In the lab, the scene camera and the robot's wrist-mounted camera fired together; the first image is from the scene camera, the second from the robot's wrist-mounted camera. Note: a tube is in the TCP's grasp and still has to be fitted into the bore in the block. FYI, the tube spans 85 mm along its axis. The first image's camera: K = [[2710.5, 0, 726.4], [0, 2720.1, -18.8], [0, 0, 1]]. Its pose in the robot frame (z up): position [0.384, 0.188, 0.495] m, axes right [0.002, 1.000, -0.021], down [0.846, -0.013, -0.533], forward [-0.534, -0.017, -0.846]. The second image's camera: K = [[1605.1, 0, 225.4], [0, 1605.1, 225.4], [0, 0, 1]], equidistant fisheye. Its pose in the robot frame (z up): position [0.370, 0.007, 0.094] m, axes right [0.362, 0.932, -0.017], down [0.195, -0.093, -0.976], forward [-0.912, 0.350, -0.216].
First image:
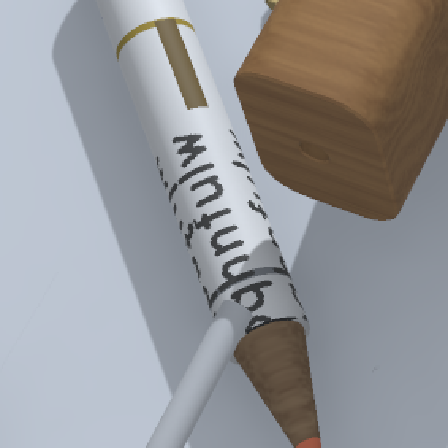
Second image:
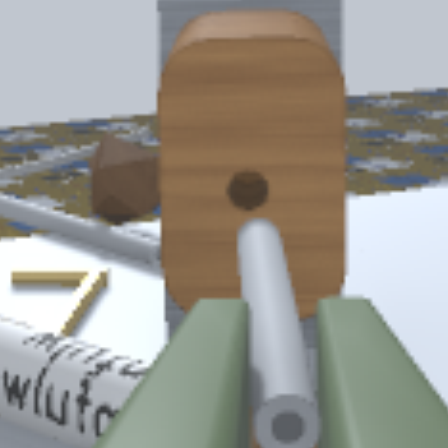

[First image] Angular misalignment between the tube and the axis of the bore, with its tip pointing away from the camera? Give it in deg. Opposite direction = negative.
2
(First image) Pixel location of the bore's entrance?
(313, 152)
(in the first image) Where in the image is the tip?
(237, 309)
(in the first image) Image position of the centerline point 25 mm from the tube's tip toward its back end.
(175, 427)
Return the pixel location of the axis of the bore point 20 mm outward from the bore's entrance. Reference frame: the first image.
(265, 241)
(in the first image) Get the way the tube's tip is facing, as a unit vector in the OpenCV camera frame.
[0.35, -0.78, 0.52]
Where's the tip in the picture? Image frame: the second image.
(258, 239)
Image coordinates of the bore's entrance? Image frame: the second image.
(248, 191)
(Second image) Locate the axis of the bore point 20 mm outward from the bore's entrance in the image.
(248, 217)
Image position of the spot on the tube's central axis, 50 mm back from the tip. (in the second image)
(272, 328)
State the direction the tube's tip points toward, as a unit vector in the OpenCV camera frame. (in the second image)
[-0.01, -0.19, 0.98]
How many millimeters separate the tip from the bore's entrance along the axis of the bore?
34.3 mm
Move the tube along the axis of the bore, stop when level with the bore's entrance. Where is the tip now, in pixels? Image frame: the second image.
(257, 191)
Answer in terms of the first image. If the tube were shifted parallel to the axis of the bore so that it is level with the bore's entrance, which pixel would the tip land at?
(320, 155)
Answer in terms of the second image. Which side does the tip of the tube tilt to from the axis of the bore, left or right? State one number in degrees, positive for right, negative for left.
-1
